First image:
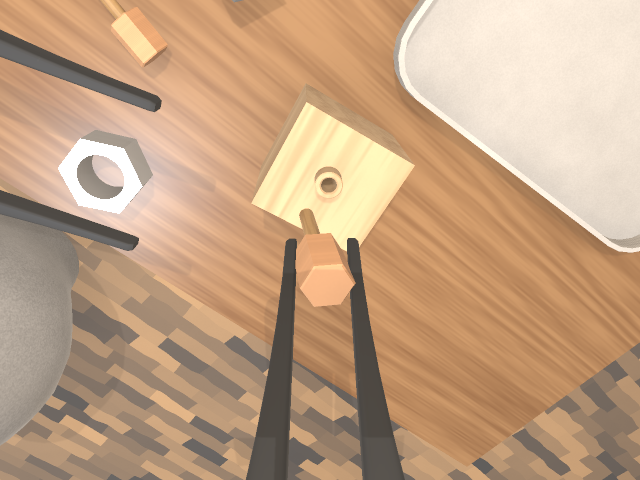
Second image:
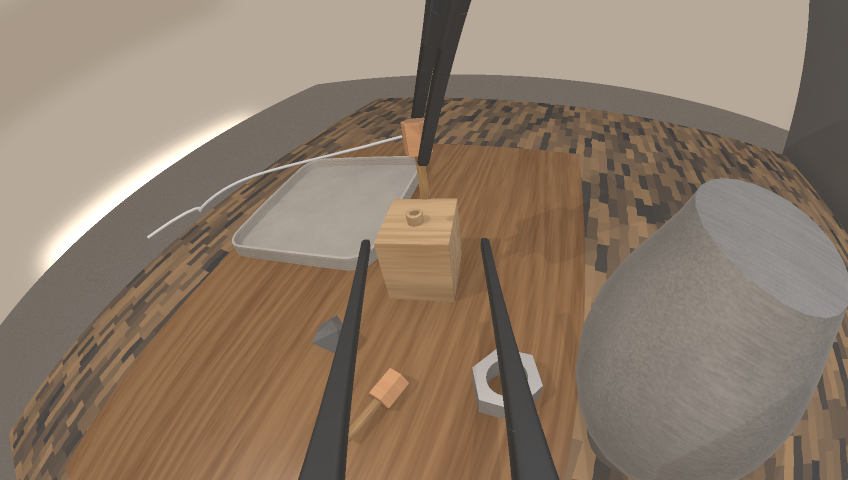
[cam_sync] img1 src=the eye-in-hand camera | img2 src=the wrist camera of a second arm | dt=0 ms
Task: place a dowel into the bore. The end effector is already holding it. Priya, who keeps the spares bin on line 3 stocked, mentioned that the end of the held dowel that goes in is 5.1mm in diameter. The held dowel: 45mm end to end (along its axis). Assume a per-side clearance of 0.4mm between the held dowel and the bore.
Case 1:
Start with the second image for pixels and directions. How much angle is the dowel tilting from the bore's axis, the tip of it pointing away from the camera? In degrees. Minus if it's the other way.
-8
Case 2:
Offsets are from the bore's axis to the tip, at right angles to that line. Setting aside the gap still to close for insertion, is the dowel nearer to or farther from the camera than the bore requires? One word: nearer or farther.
nearer
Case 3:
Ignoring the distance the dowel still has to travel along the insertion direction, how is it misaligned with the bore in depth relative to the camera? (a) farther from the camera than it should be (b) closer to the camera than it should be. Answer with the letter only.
b
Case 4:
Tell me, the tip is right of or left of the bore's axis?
right
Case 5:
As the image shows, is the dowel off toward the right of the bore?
Yes
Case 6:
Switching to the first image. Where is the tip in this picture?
(306, 214)
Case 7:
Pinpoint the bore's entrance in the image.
(329, 185)
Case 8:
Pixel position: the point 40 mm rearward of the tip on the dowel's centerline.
(325, 276)
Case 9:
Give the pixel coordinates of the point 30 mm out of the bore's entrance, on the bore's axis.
(333, 218)
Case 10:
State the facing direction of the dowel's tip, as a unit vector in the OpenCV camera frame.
[-0.16, -0.48, 0.86]
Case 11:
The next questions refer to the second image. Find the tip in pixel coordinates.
(425, 198)
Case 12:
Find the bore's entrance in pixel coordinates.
(414, 212)
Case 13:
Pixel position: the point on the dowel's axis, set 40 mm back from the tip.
(415, 129)
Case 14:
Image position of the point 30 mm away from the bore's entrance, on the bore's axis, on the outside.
(406, 168)
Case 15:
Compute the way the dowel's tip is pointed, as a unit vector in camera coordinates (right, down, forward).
[0.13, 0.85, 0.52]
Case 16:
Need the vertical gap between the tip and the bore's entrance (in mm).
13.1 mm
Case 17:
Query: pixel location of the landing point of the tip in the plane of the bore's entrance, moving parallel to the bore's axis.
(428, 216)
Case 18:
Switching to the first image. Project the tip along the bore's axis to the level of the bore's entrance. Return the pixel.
(305, 200)
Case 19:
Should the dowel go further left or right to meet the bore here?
right
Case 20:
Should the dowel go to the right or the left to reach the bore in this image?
The right
